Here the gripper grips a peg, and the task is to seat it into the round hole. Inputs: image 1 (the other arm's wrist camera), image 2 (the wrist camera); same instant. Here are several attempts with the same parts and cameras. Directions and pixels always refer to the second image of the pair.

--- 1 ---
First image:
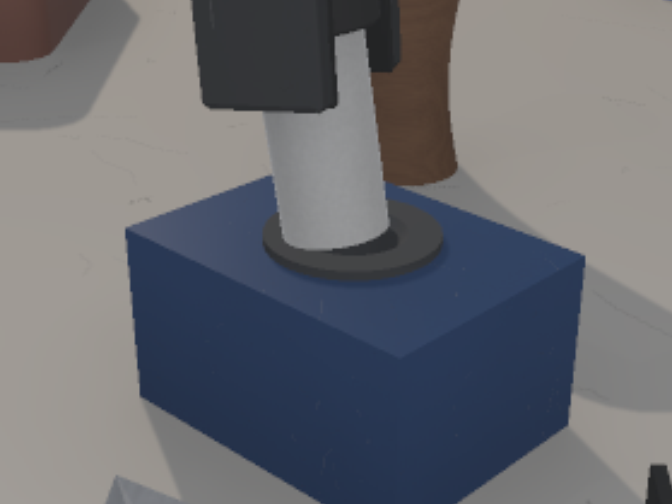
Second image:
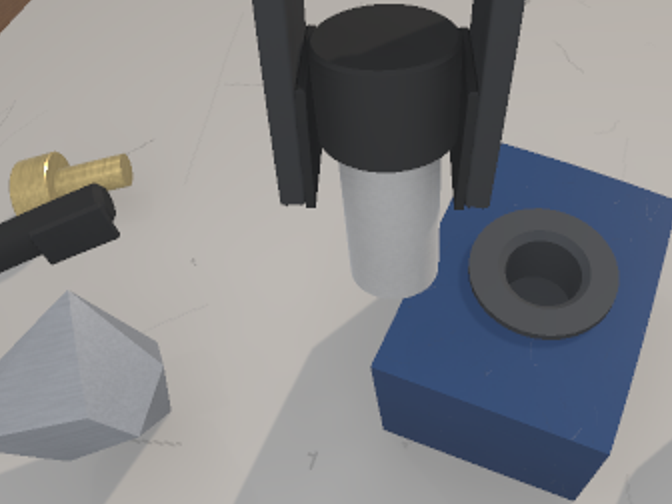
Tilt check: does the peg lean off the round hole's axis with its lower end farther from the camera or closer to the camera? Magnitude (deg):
9° closer
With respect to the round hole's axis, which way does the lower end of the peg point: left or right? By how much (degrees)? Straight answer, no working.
0°
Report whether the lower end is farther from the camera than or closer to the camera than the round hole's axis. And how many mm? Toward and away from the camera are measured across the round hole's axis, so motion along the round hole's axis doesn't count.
11.4 mm closer
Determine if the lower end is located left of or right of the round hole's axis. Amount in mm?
26.5 mm left

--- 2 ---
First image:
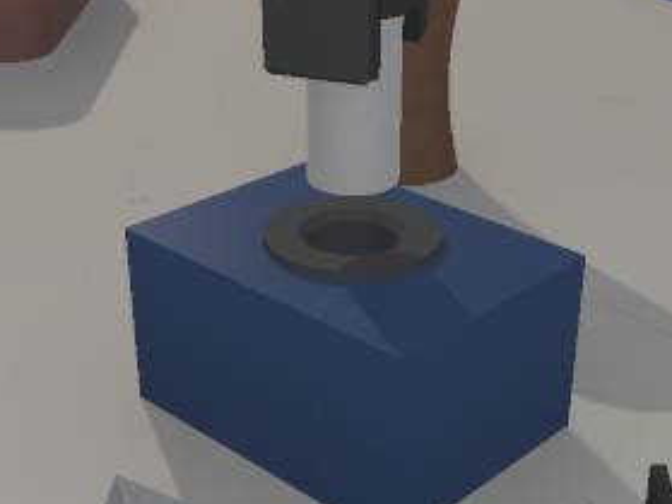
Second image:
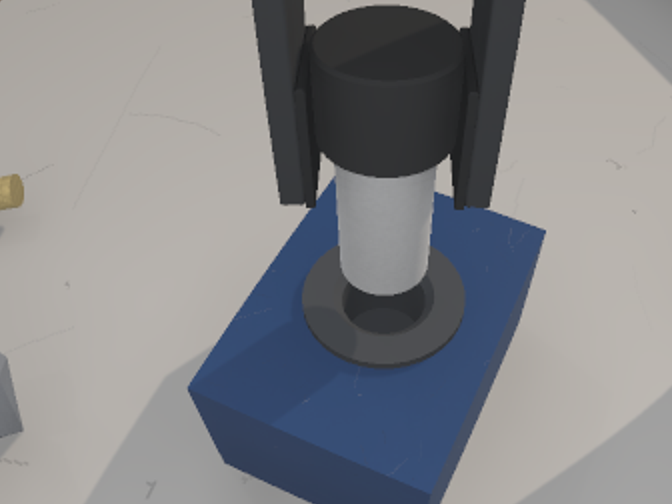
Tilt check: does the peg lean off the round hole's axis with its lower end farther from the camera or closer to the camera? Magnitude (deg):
0°
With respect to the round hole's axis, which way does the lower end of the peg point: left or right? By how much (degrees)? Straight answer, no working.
0°
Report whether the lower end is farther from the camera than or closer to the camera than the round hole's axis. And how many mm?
0.0 mm
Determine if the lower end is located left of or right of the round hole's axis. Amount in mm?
0.0 mm
